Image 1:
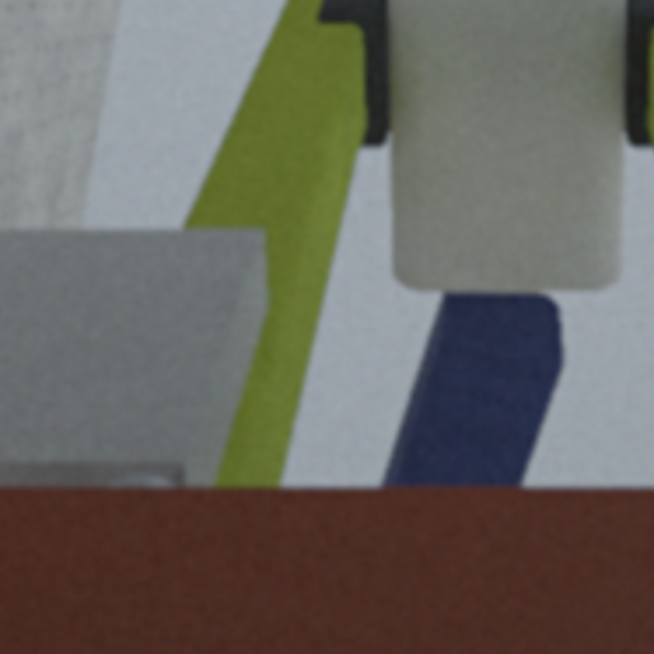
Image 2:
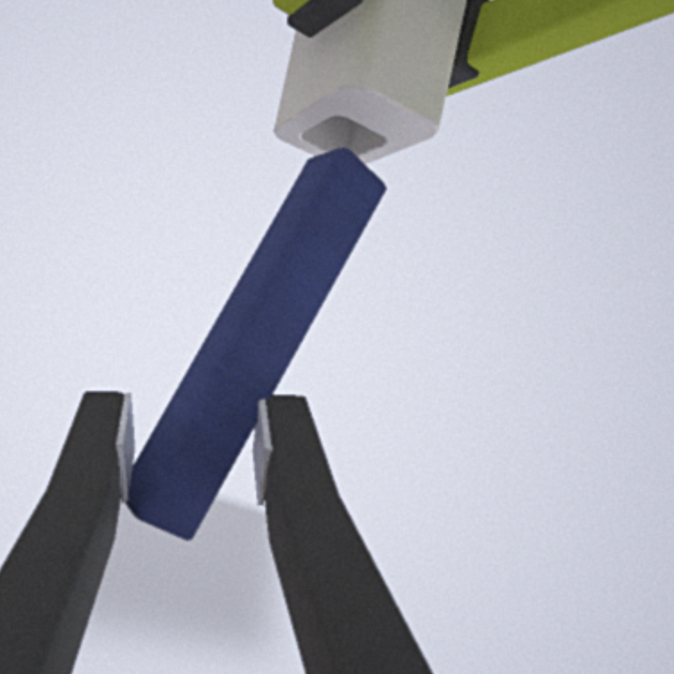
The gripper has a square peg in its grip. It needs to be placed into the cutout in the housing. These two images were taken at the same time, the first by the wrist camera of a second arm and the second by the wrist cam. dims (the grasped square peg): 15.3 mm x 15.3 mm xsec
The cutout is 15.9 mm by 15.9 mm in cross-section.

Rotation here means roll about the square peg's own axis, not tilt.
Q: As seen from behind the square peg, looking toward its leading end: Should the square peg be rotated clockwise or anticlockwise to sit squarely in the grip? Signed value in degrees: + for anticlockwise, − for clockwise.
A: 27
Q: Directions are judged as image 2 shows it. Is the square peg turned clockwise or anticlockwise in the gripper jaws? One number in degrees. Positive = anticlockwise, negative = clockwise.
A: -27
